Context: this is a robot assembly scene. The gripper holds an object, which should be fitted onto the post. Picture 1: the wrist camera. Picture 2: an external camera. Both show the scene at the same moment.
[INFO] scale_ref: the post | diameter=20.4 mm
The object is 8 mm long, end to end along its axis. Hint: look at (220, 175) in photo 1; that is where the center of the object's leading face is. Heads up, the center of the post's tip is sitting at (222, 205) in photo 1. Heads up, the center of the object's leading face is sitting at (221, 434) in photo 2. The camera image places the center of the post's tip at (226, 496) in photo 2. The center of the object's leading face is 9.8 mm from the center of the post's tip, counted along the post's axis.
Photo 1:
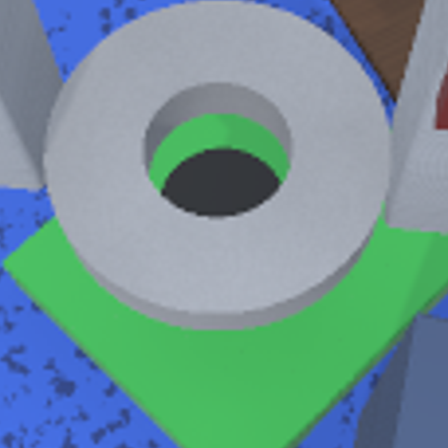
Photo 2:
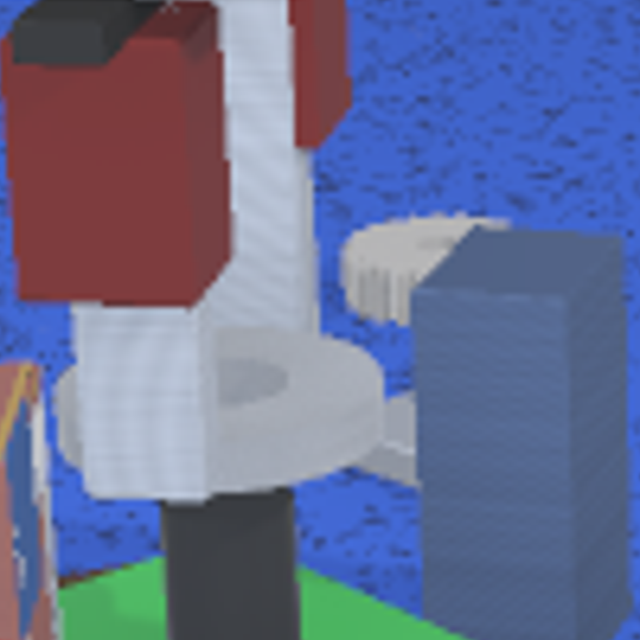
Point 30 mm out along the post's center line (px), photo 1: (214, 101)
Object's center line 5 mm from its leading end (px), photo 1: (218, 159)
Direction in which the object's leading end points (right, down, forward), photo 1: [0.00, 0.26, 0.97]
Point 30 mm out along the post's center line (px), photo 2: (214, 305)
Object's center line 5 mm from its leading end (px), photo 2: (219, 402)
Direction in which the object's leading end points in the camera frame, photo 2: [0.04, 0.91, 0.42]
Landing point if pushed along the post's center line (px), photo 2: (225, 496)
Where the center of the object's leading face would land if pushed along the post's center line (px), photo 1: (222, 204)
